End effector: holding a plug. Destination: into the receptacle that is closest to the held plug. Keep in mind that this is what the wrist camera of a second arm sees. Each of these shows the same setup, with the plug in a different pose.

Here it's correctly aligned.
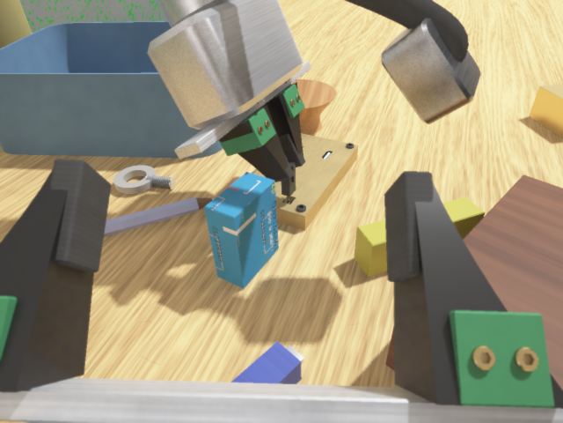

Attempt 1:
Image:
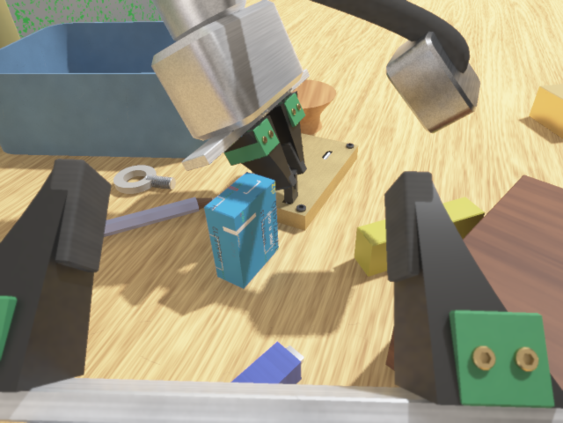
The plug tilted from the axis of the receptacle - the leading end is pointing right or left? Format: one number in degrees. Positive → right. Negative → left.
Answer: 1.1
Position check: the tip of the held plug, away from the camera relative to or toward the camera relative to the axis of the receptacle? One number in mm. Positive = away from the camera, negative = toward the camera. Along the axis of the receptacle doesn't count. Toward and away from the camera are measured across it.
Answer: 0.4
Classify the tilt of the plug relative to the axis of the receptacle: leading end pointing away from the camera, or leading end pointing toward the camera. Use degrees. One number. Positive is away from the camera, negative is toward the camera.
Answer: 1.5

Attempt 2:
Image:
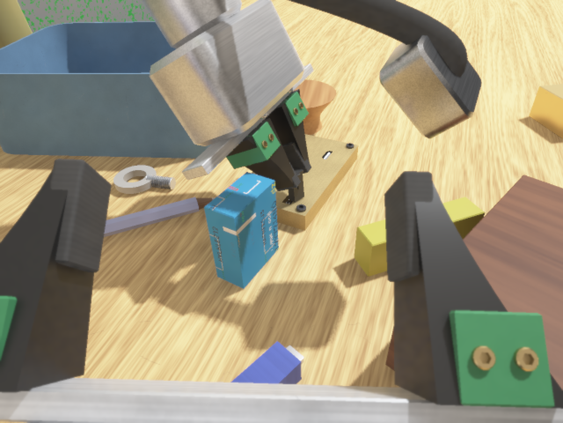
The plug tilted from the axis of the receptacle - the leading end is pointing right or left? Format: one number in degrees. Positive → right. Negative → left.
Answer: 3.5
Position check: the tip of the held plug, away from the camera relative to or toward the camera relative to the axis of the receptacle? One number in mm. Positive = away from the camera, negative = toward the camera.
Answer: 1.3
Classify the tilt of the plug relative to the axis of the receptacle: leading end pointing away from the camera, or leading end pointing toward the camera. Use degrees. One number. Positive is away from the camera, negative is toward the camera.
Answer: 3.3

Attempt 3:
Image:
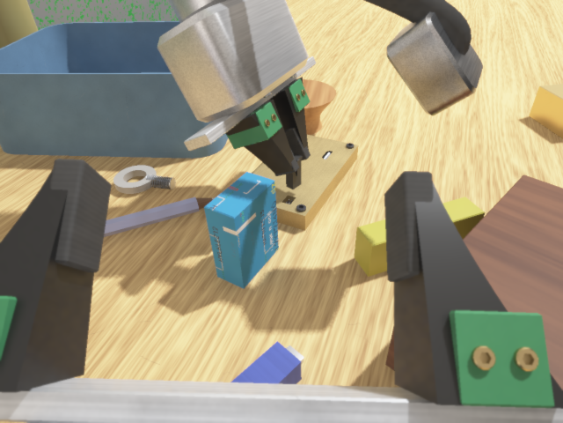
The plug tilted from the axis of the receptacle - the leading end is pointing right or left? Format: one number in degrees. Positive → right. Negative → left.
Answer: 0.0
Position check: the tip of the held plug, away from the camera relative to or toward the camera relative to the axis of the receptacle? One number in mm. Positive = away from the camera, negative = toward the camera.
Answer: 7.3
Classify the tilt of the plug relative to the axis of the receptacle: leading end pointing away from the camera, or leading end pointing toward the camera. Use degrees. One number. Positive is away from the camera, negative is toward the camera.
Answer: 0.0

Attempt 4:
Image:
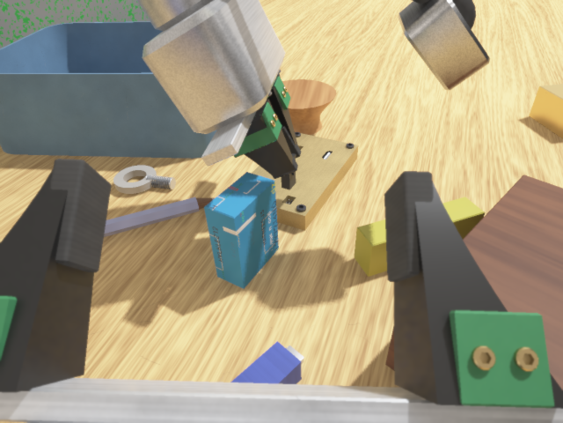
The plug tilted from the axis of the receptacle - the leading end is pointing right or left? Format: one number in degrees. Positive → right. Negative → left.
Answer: 0.2
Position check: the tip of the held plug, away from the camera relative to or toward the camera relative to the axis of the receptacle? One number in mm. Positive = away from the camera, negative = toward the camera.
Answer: 0.0
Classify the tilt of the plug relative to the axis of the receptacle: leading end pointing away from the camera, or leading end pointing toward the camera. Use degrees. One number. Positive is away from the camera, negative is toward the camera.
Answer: 0.3

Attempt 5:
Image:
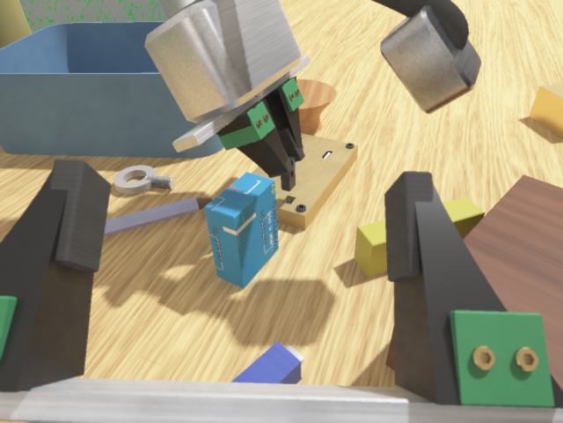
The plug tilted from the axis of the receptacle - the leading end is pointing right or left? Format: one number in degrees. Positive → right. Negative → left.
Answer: 0.5
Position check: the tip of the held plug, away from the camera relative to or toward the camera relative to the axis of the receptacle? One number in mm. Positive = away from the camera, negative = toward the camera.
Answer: 0.0
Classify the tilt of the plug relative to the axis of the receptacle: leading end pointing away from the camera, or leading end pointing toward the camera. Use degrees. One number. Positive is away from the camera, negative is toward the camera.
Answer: -0.4

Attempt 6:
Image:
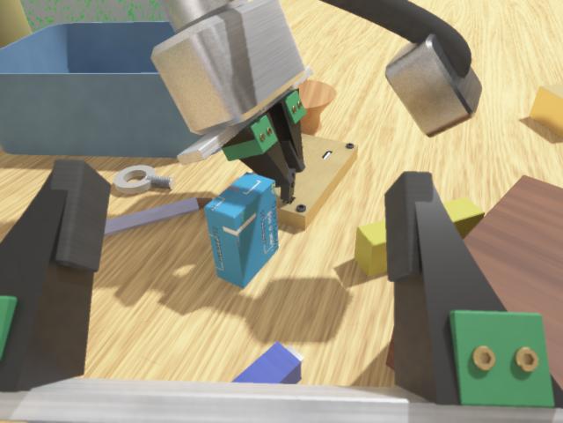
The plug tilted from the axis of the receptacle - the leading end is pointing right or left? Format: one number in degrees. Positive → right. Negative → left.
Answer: -4.6
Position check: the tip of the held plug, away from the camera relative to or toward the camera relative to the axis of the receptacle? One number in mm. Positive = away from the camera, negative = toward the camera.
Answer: -0.1
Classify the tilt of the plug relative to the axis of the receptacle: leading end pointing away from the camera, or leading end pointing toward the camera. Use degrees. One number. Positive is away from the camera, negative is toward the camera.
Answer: 3.0
